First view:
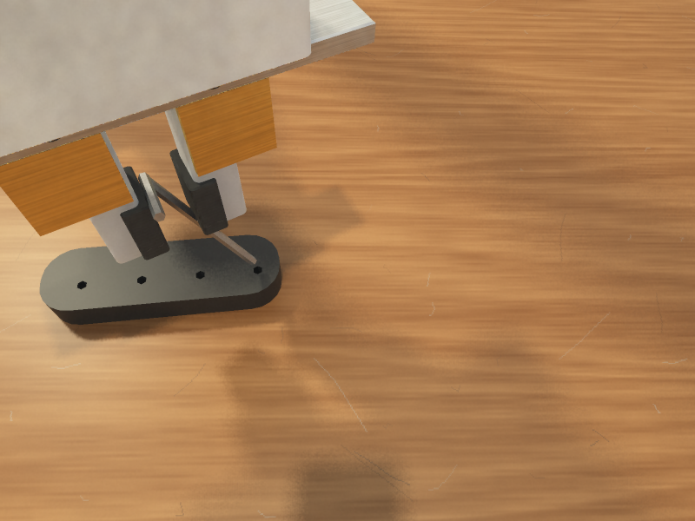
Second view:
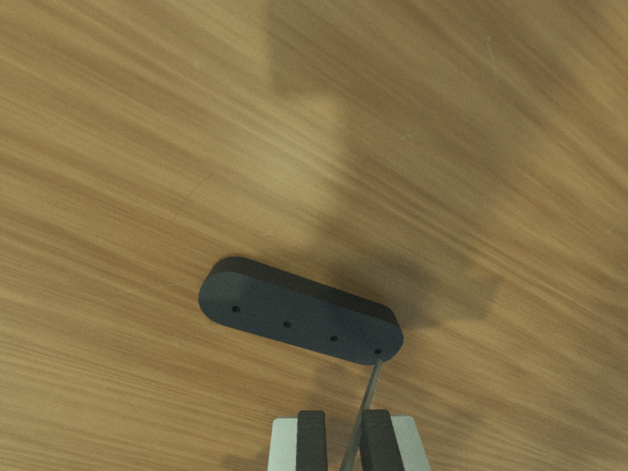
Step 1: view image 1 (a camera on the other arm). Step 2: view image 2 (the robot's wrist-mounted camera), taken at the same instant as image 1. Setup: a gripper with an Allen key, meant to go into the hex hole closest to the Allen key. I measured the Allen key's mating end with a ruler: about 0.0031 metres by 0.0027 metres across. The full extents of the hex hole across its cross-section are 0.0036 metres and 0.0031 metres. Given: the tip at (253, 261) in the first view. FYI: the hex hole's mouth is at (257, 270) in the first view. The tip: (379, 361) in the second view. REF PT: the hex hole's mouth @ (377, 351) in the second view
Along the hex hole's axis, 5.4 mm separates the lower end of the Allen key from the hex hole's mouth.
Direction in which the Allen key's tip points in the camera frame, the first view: [0.45, 0.44, 0.78]
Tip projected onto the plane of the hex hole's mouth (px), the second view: (376, 351)
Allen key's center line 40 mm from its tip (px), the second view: (350, 452)
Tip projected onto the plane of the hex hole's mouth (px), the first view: (255, 269)

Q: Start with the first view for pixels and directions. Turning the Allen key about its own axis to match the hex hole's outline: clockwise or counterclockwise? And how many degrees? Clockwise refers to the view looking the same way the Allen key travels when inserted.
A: Unclear from this view: somewhere between 31° clockwise and 2° counterclockwise. A closer look or another angle would help.
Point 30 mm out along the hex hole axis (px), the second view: (399, 427)
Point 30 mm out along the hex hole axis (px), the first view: (246, 220)

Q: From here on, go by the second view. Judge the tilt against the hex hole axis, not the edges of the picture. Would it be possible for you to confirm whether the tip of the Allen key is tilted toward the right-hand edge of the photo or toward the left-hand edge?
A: It is tilted toward the right-hand edge.
